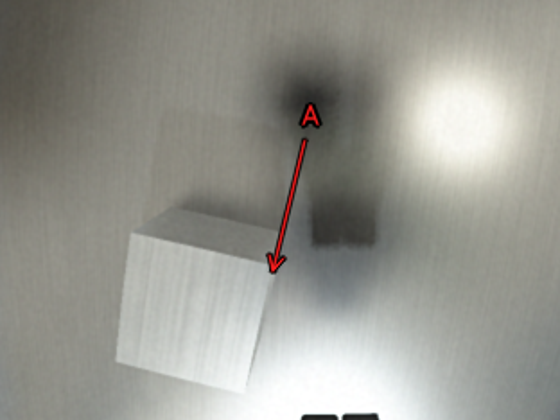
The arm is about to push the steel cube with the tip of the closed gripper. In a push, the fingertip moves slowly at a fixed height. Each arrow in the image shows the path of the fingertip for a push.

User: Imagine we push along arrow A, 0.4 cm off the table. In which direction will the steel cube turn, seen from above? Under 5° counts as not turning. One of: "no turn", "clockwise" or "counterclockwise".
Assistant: clockwise
